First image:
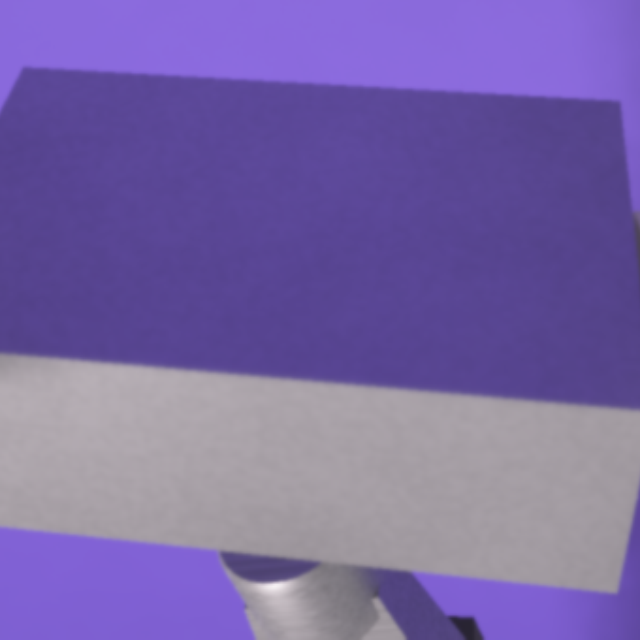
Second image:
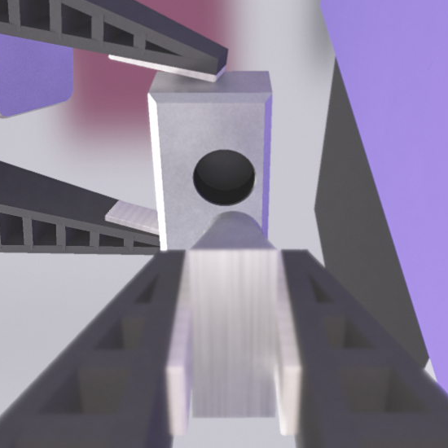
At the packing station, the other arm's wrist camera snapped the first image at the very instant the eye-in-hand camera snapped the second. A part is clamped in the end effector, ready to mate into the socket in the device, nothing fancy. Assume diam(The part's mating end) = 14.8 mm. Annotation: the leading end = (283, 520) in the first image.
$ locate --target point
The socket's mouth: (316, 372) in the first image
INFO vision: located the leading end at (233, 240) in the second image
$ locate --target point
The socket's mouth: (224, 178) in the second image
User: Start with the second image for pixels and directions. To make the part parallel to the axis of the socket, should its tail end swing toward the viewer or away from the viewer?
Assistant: Away

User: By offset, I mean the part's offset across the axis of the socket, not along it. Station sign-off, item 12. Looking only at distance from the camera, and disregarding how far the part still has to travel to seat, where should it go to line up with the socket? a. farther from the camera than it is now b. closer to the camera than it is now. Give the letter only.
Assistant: b

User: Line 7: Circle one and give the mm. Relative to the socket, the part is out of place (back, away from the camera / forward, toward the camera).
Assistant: Back, away from the camera, 3.9 mm
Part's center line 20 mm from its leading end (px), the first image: (349, 634)
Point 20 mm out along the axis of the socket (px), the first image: (320, 515)
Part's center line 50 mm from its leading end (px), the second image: (233, 322)
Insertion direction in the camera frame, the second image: [0.00, -0.50, 0.87]
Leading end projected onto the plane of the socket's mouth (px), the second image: (233, 191)
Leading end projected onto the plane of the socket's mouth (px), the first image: (274, 347)

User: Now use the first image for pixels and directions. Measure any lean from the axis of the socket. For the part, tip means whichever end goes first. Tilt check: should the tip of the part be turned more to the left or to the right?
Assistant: right

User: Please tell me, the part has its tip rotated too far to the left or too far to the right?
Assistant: Too far to the left.

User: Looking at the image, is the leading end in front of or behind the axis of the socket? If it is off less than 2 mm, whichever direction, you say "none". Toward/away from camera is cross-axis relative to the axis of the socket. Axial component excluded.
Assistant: Behind

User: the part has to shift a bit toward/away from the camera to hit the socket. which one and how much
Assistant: toward, 3.1 mm
